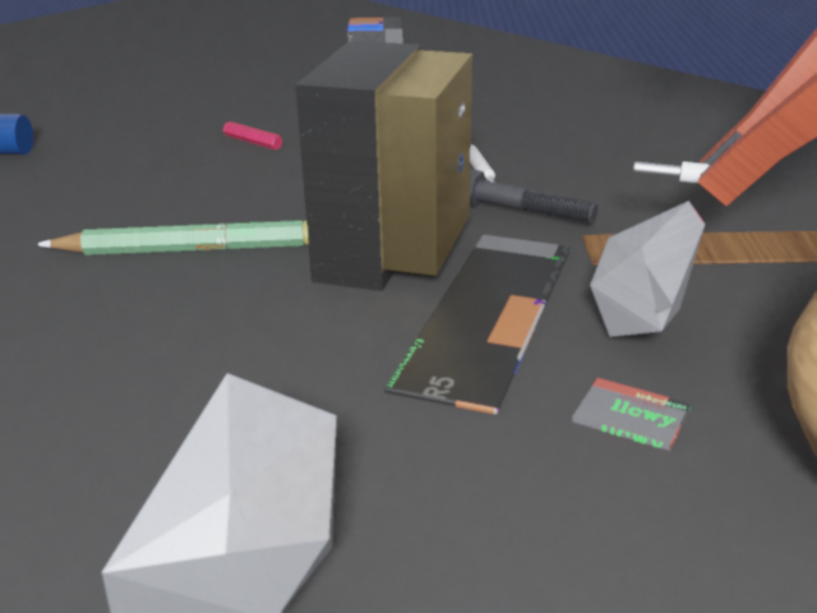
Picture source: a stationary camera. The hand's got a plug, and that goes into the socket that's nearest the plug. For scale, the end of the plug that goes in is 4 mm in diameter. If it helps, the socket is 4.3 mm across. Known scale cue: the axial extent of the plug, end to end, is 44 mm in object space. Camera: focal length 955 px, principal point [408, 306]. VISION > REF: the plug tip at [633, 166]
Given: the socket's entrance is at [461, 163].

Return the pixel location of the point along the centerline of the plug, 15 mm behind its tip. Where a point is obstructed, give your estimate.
[673, 170]

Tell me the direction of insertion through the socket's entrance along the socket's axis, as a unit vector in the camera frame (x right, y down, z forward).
[-0.96, -0.13, 0.25]

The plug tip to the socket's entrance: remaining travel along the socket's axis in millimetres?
69.0 mm

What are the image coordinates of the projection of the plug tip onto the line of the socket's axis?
[632, 178]

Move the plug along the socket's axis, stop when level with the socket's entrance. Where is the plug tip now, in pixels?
[461, 151]

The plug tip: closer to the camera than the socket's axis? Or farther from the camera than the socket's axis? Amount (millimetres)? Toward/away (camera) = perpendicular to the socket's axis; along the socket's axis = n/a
Unclear from this view: probably between 5.0 mm closer and 5.0 mm farther. I'd look again from closer, or from another side.

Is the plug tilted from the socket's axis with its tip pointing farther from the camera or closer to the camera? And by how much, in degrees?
2° closer

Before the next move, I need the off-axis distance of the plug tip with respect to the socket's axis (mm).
5.0
